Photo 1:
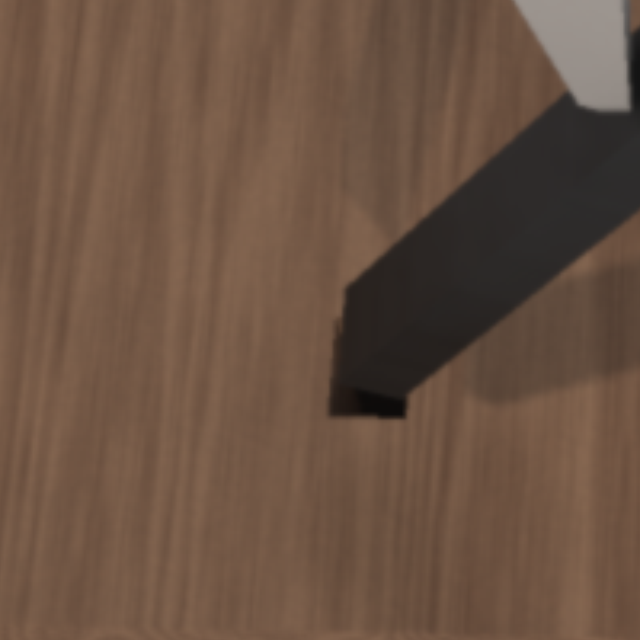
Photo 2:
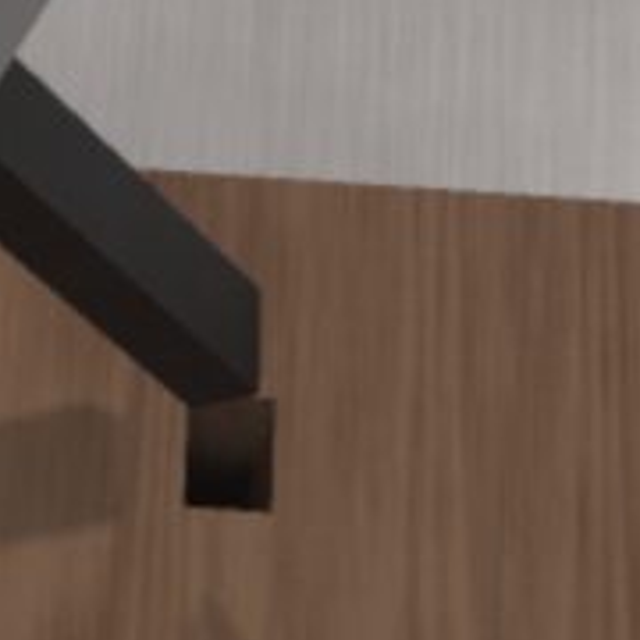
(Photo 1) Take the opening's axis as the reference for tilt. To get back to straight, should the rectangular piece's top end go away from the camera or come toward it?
Away
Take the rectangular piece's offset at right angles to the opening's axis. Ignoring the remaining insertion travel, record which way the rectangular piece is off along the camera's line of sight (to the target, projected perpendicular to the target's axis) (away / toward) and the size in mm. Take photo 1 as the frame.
Toward, 3.2 mm
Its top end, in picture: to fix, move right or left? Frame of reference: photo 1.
left
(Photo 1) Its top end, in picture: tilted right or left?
right
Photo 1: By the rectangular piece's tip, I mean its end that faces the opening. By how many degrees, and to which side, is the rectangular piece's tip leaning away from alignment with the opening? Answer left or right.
31.3 degrees, left
